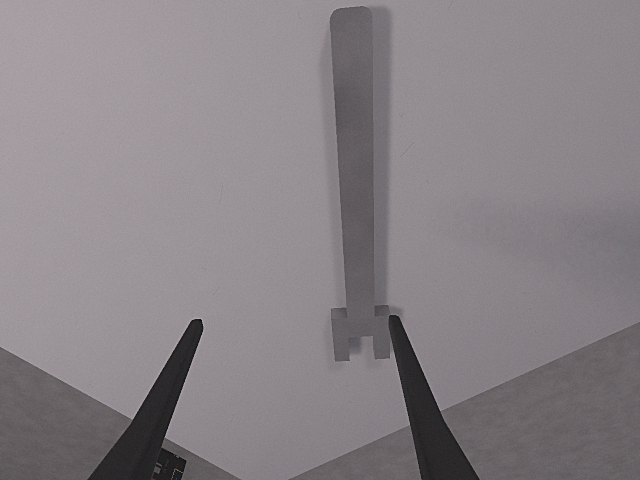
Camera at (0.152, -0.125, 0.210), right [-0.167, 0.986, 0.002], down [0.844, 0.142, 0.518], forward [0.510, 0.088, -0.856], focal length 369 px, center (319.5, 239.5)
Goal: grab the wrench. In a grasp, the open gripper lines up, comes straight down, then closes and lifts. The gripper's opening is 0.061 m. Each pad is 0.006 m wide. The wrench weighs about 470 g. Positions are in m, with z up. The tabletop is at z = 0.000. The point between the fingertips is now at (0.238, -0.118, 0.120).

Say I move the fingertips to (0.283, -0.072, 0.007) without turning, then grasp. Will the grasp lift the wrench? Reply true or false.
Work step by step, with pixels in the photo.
Open fingertips: (318, 260) and (410, 258)
Their height above the table: 0.007 m
Way in: clear.
The fingers overlap it by 0.004 m from their tips.
Width at the pads: 0.019 m
Once gripped, the pads press on it head-on.
Weight: about 470 g
Center of mass: (357, 240), 0.013 m horizontally from the middle of where it's gripped
The pads can hold that.
Answer: true
